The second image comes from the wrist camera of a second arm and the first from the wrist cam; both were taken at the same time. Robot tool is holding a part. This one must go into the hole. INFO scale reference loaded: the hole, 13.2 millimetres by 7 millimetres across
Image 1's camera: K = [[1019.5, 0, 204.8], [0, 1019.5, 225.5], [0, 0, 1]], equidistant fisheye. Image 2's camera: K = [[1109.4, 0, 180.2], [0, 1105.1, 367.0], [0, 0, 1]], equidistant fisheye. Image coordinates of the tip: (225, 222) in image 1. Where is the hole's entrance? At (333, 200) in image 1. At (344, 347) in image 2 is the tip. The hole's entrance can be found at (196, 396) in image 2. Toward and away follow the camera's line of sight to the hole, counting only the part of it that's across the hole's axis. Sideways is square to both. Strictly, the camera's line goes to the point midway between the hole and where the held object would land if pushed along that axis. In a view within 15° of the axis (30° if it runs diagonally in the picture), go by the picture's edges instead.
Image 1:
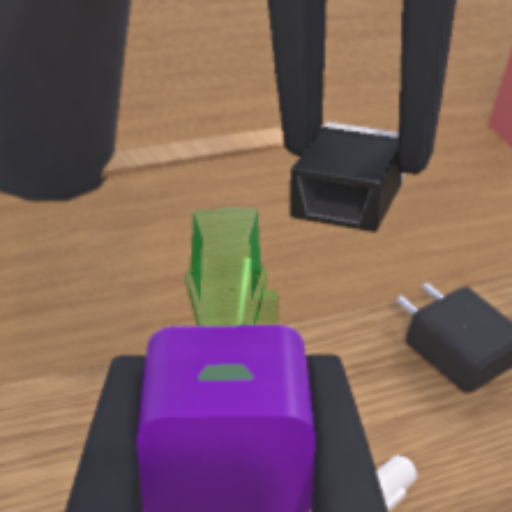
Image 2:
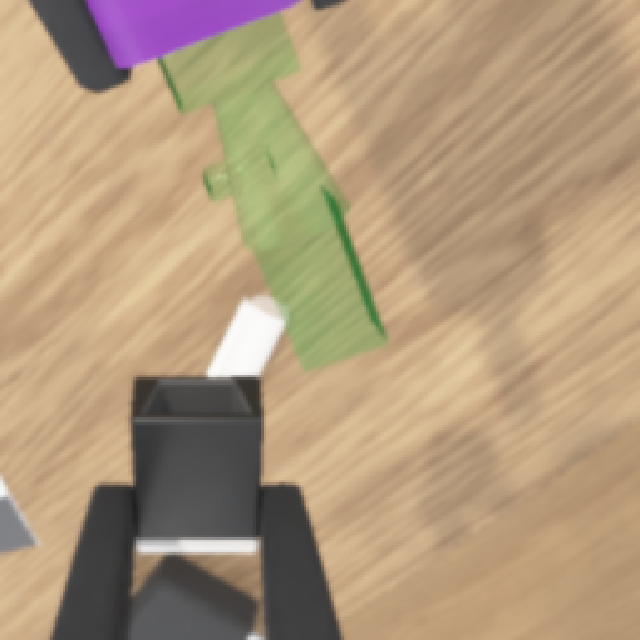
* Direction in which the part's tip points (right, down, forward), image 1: [0.02, -0.49, 0.87]
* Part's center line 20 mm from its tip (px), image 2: (295, 222)
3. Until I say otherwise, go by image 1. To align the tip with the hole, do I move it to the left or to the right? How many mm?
13.6 mm right
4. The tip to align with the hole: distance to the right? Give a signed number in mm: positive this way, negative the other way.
+13.6
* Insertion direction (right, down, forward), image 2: [0.01, 0.84, 0.55]
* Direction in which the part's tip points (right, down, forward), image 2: [0.38, 0.78, 0.50]
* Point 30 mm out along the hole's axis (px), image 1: (280, 282)
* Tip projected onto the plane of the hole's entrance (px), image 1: (232, 214)
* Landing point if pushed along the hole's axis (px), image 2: (342, 368)
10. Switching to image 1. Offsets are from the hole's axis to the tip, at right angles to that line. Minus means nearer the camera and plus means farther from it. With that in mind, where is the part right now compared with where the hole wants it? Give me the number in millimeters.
+15.8 mm
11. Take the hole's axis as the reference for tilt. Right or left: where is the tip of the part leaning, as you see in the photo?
left
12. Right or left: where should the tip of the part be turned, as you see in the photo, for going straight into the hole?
right
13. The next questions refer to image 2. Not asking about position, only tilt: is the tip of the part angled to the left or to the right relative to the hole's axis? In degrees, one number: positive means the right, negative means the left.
+22
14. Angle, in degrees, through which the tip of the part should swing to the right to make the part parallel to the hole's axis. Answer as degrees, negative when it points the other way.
-22
